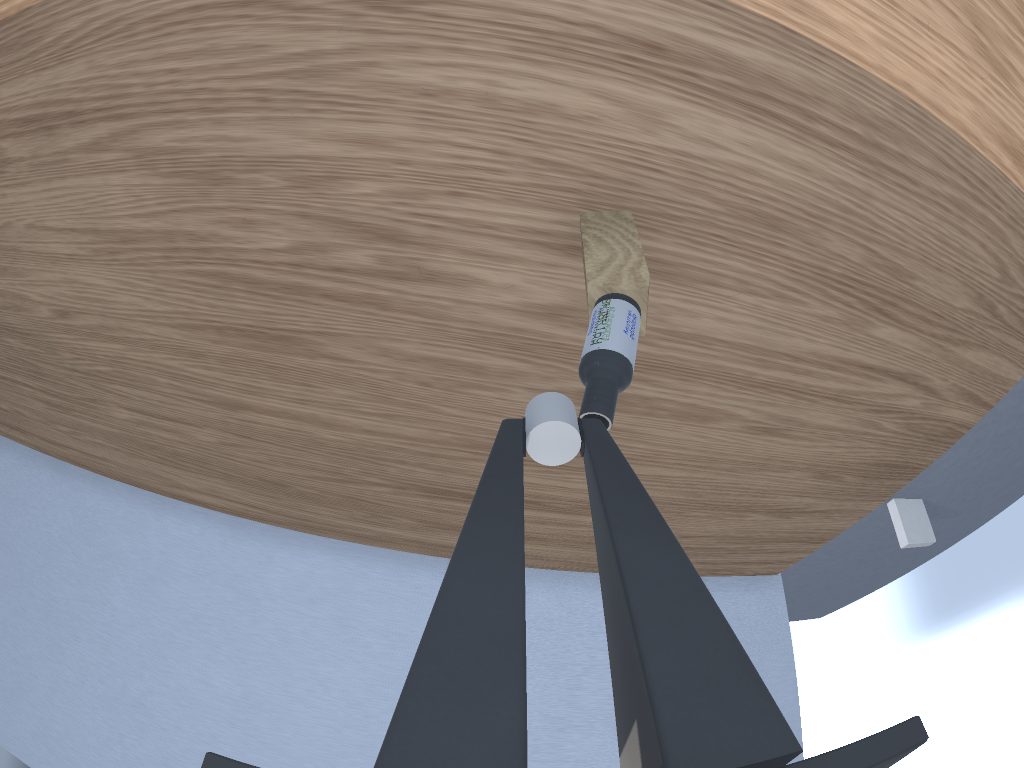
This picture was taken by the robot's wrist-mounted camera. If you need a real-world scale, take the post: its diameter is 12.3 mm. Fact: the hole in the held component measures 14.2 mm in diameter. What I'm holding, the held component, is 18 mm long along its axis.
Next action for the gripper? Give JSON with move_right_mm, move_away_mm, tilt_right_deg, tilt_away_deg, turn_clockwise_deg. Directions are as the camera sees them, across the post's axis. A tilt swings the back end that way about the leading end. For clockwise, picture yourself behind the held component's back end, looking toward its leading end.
{"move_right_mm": 15.6, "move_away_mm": 4.4, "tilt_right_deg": -13, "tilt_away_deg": 24, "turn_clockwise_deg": 0}
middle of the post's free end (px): [595, 422]
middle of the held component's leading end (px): [550, 413]
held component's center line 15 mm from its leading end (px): [553, 438]
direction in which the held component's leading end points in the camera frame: [0.00, -0.47, 0.88]
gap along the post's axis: 3.8 mm
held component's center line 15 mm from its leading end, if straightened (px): [539, 450]
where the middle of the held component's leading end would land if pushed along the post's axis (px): [552, 404]
